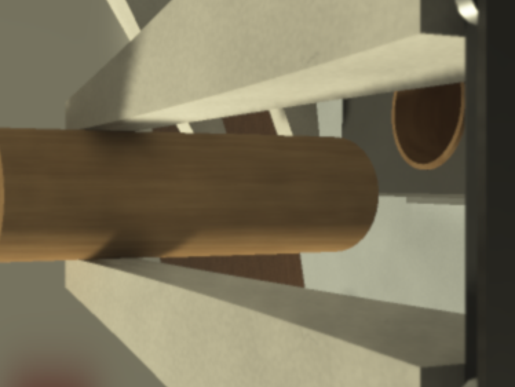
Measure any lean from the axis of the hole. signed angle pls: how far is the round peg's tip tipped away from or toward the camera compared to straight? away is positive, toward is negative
+20°
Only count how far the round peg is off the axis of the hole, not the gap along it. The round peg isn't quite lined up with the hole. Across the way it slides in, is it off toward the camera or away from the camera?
toward
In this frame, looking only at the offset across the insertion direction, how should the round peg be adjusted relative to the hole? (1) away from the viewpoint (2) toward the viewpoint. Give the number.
1
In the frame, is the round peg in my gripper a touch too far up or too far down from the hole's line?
down
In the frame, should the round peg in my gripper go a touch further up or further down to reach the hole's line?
up
